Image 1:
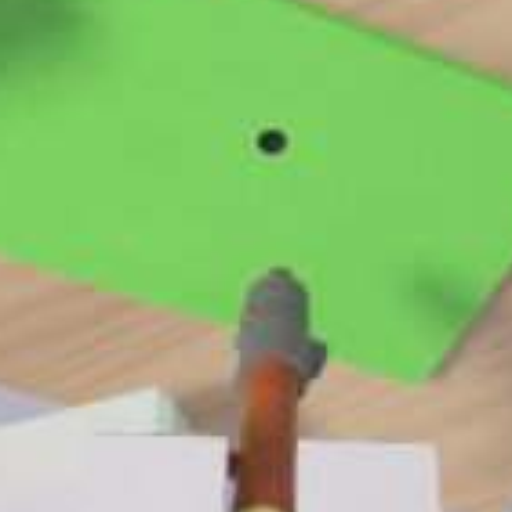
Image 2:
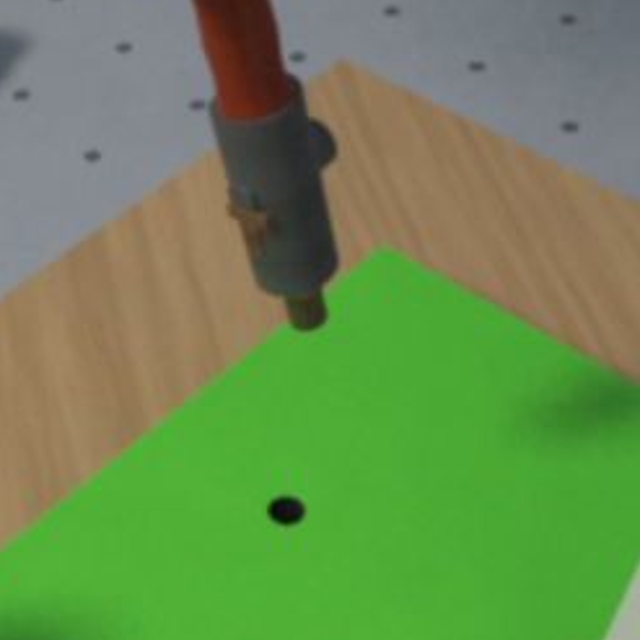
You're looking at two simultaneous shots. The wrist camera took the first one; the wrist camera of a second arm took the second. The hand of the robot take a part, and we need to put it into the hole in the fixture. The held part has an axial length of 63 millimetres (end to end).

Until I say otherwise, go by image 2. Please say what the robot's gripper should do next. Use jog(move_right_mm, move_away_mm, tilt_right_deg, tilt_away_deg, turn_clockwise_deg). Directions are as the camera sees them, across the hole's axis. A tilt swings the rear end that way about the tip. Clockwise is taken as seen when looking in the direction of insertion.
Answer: jog(-1.0, -1.2, 14, -3, 0)
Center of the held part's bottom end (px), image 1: [279, 279]
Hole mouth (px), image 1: [272, 142]
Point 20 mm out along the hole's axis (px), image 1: [269, 238]
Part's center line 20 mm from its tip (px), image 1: [273, 364]
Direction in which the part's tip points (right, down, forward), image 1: [0.06, -0.61, 0.79]
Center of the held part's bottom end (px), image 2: [308, 319]
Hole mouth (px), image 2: [286, 510]
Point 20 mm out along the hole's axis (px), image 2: [294, 380]
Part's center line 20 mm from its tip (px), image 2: [264, 136]
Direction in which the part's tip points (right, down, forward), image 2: [0.28, 0.62, 0.73]
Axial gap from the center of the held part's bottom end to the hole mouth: 0.0269 m
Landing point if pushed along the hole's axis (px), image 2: [296, 502]
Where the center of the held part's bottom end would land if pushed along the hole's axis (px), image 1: [282, 146]
